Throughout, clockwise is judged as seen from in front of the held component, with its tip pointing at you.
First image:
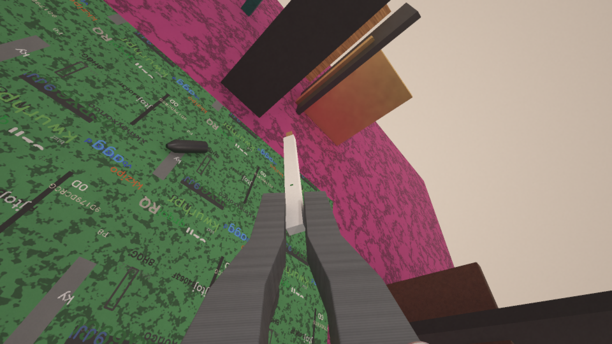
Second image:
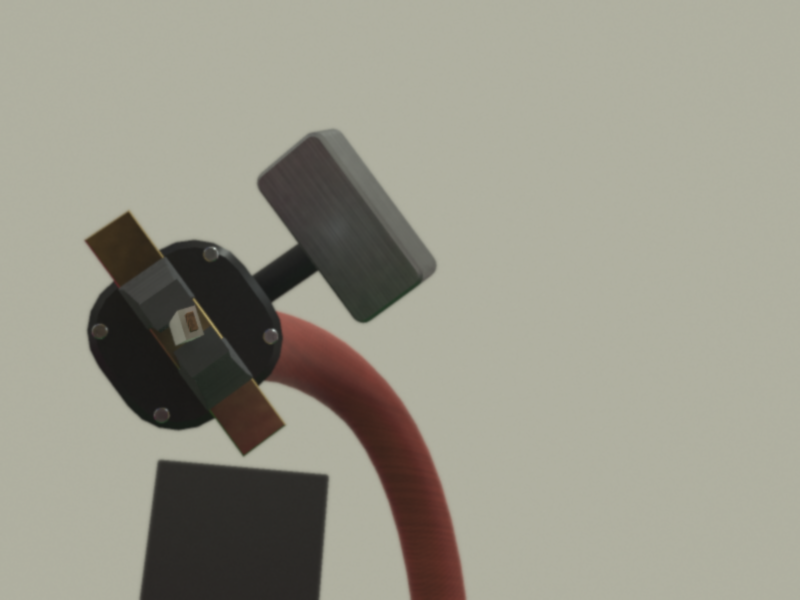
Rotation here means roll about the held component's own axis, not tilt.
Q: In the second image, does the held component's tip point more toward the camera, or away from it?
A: Toward

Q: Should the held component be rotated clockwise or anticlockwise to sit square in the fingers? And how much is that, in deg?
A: Anticlockwise, 18 deg

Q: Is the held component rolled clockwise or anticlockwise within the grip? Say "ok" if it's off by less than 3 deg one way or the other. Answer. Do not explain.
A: Clockwise
